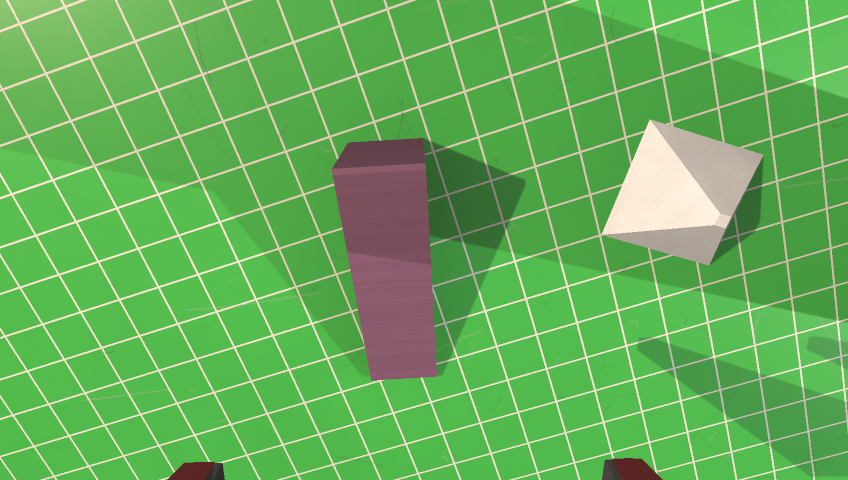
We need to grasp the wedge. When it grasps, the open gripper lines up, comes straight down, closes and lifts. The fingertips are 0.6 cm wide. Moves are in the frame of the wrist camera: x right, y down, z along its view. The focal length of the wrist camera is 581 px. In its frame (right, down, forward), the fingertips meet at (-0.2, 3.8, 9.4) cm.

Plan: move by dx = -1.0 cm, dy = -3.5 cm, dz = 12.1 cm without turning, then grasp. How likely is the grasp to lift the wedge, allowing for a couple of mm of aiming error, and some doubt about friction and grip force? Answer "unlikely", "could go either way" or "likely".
likely

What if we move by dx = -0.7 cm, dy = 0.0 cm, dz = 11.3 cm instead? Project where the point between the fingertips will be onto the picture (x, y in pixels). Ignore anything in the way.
(399, 346)

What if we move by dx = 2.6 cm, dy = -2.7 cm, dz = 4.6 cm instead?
(524, 284)

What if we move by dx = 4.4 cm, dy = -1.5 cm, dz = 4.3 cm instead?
(602, 336)
